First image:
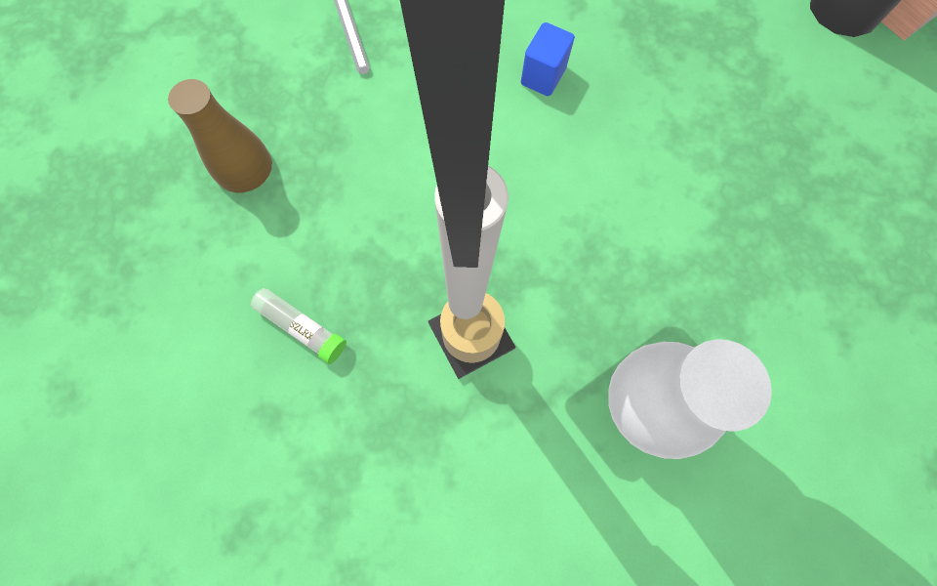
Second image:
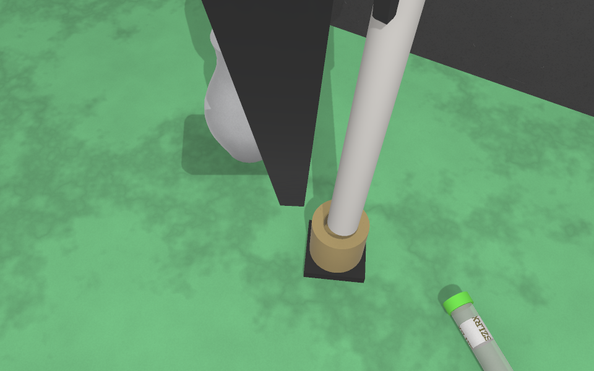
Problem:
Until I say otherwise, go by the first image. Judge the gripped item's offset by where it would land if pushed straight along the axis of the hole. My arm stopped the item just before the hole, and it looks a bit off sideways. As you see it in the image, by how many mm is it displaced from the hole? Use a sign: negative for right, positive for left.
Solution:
+3.5 mm
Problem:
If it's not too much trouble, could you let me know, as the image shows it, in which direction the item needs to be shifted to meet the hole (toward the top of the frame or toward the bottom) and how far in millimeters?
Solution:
Toward the bottom of the frame, 6.0 mm
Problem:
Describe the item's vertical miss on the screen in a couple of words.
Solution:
Too far up
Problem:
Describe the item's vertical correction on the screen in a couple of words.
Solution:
Move it down
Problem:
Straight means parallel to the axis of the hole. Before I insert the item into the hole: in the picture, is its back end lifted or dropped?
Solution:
Dropped
